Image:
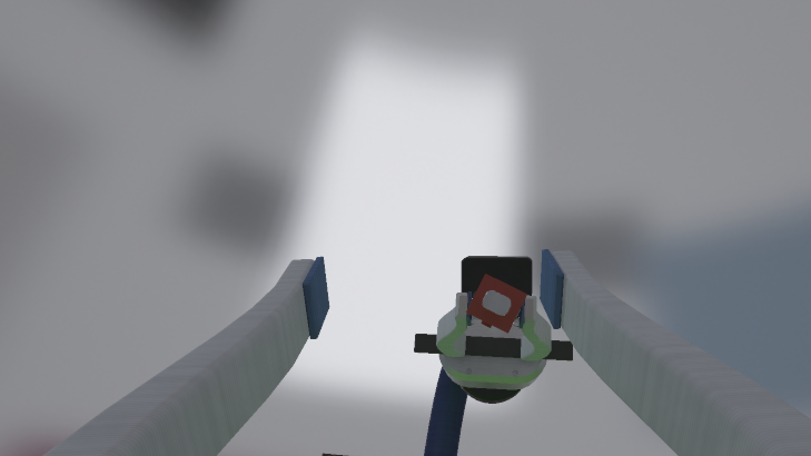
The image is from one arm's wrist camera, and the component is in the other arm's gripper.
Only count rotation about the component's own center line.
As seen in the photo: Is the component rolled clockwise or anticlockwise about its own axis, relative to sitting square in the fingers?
clockwise

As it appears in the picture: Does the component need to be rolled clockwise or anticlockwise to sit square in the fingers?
anticlockwise

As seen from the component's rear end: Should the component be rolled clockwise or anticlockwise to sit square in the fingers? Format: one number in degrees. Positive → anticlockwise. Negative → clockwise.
-24
